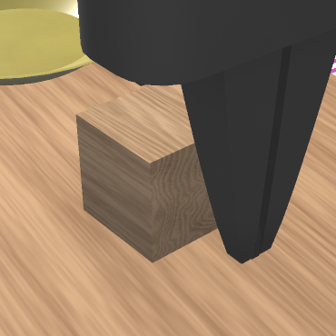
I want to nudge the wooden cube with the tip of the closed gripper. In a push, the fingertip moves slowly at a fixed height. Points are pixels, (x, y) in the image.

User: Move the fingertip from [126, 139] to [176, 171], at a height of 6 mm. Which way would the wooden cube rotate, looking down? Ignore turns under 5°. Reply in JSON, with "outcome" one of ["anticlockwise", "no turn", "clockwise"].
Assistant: {"outcome": "clockwise"}
